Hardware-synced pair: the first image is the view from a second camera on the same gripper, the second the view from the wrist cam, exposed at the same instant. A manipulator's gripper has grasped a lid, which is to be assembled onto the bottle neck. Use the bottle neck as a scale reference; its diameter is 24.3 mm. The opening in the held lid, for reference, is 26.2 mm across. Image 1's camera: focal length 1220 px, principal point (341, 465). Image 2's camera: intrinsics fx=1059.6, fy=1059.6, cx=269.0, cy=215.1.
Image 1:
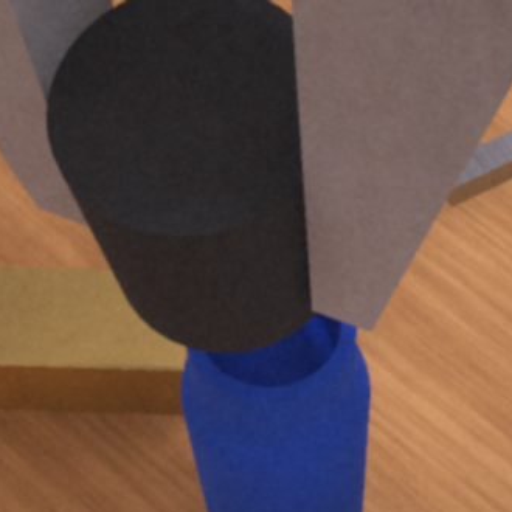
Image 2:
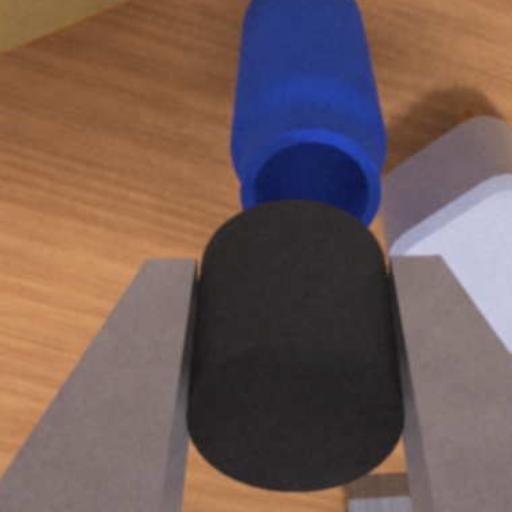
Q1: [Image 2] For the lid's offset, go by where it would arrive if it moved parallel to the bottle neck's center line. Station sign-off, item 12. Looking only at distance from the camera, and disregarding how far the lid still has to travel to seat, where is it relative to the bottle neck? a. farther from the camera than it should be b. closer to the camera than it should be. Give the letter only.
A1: a
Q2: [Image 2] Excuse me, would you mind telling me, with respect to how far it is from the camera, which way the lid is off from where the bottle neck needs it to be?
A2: Too far from the camera
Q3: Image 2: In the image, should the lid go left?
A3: No
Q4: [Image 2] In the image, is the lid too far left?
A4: Yes
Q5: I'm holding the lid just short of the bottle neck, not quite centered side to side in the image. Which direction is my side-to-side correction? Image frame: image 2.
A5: Rightward.
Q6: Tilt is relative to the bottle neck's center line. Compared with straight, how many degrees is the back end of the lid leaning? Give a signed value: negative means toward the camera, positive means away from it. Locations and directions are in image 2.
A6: +8.1°
